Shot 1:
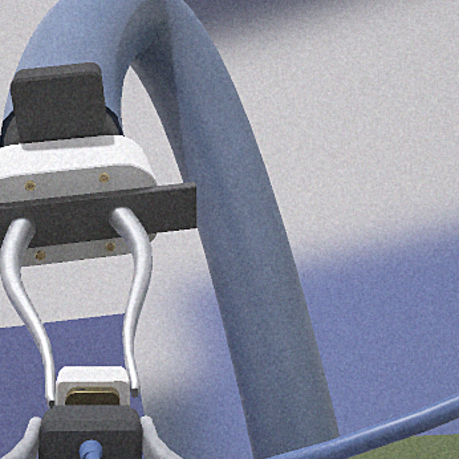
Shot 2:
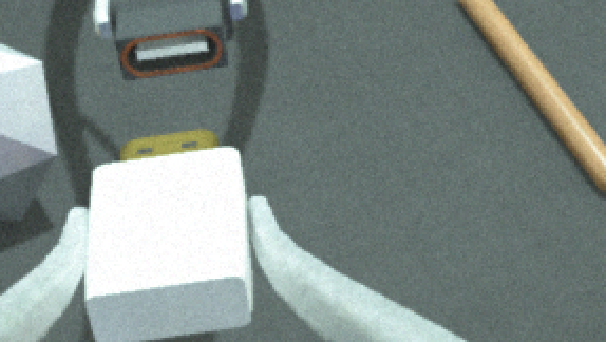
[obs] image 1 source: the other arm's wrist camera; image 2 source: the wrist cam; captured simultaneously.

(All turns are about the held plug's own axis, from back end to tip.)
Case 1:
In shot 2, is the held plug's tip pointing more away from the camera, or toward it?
away
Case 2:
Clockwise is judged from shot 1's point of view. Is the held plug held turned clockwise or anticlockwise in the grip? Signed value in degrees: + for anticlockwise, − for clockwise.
-8
